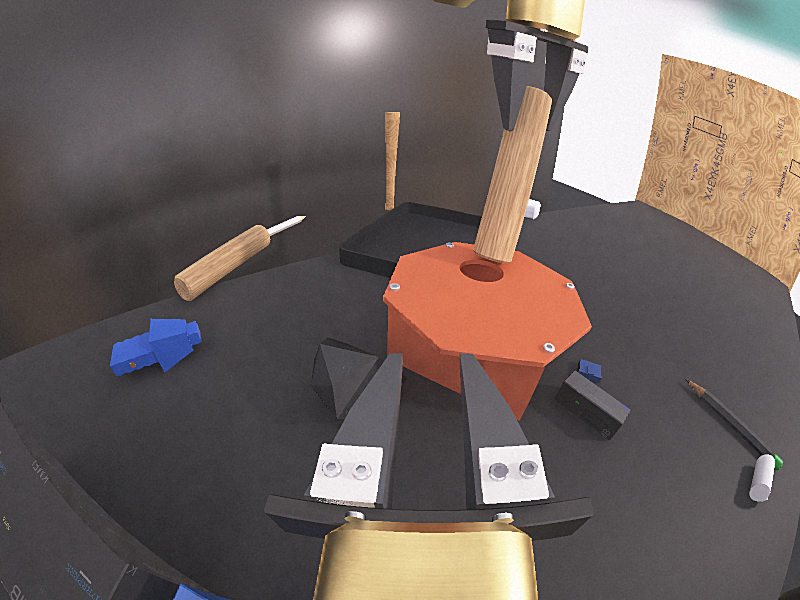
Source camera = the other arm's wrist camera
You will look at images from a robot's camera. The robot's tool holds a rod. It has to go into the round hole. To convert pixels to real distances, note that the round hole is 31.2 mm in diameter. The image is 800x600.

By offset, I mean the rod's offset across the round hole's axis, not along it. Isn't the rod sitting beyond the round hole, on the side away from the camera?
Yes

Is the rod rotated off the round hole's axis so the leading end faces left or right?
Left

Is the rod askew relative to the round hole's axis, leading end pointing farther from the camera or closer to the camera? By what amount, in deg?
Closer, 18.0°

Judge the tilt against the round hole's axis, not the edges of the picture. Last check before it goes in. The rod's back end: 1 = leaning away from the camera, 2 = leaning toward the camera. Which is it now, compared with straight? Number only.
1
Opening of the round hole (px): [481, 270]
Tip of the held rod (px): [491, 258]
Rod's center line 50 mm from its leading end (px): [510, 190]
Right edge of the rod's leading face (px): [507, 263]
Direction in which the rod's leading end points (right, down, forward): [-0.22, 0.92, 0.32]
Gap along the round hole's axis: 4.2 mm
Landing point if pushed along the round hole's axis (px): [490, 263]
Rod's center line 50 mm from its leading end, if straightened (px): [503, 191]
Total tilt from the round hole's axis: 18.8°
